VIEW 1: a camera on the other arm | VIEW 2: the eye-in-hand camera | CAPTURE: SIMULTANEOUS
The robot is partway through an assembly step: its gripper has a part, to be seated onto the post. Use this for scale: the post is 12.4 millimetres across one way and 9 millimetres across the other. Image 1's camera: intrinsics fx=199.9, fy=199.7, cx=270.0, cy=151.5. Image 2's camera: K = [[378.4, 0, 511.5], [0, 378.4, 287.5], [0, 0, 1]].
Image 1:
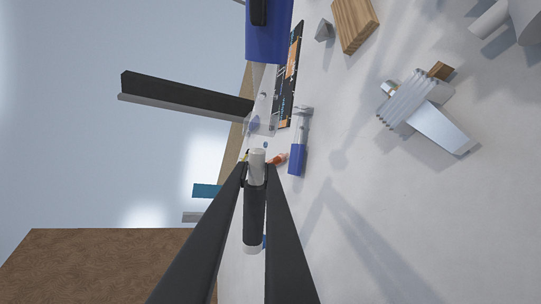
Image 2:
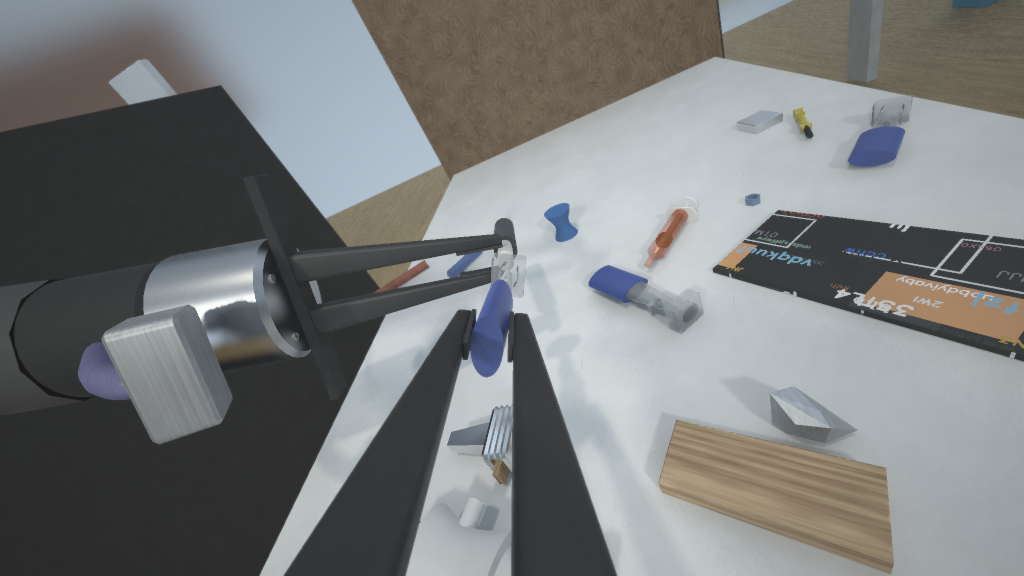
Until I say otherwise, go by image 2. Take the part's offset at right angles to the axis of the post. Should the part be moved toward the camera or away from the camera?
toward the camera
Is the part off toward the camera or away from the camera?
away from the camera
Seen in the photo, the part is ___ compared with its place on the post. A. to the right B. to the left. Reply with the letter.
A
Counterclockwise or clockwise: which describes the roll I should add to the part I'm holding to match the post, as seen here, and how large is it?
Counterclockwise, 13°.
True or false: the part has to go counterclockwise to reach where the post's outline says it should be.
True.
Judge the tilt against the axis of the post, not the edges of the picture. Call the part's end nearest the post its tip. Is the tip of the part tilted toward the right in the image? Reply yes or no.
yes
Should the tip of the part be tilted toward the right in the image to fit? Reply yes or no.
no
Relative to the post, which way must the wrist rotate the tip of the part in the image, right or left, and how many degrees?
Left, 7 degrees
